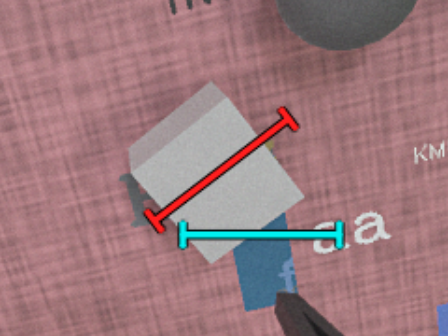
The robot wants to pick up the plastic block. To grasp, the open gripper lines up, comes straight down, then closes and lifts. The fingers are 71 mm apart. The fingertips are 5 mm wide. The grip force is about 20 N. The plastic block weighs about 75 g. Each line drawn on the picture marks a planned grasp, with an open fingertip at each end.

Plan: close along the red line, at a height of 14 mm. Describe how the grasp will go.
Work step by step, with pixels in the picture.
Open fingertips: (154, 221) and (288, 118)
Way in: clear.
The fingers overlap it by 21 mm from their tips.
Width at the pads: 45 mm
Once gripped, the pads press on it head-on.
Weight: about 75 g
Center of mass: (211, 171), 4 mm horizontally from the middle of where it's gripped
The pads can hold that.
Answer: It's held firmly, and lifts cleanly.
